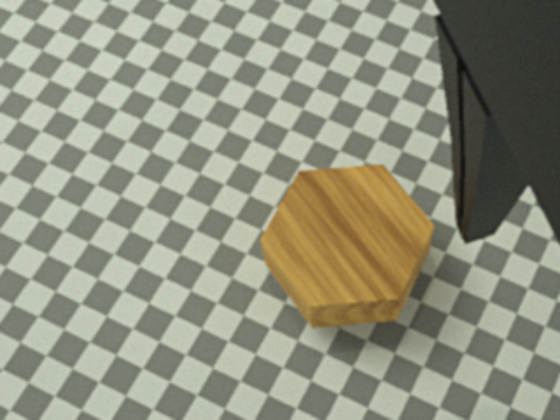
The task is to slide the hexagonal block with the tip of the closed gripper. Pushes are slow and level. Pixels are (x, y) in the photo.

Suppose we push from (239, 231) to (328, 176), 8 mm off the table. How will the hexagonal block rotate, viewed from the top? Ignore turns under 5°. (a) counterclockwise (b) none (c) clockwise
c
